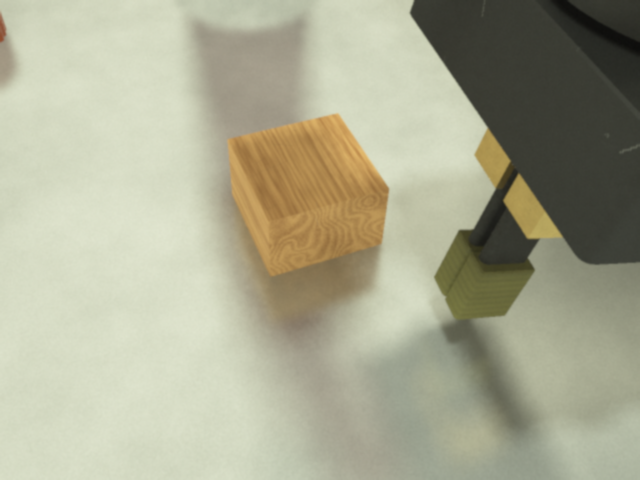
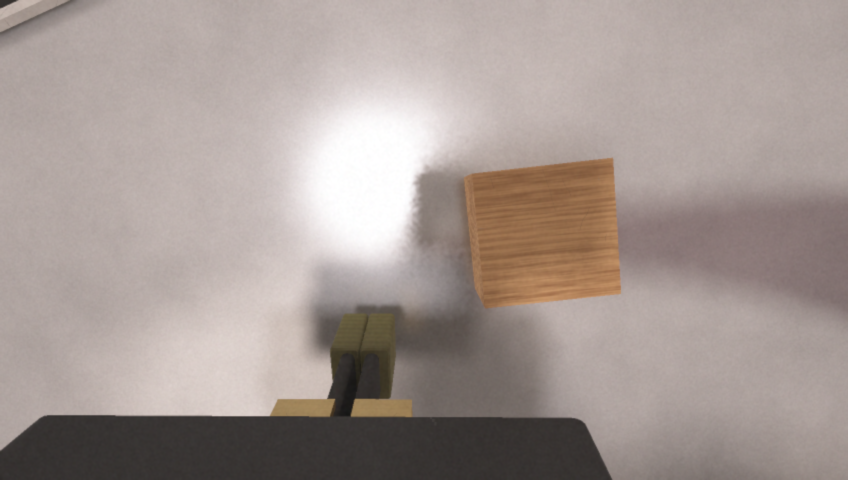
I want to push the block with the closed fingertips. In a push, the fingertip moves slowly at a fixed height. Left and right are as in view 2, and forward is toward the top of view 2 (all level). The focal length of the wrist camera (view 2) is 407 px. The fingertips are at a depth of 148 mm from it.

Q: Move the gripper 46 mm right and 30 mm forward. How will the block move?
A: It slides along with almost no turn.

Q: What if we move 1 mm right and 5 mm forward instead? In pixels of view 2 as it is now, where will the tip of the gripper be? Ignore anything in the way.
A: [371, 323]

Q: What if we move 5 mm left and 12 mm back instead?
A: [357, 369]

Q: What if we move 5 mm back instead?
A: [370, 350]
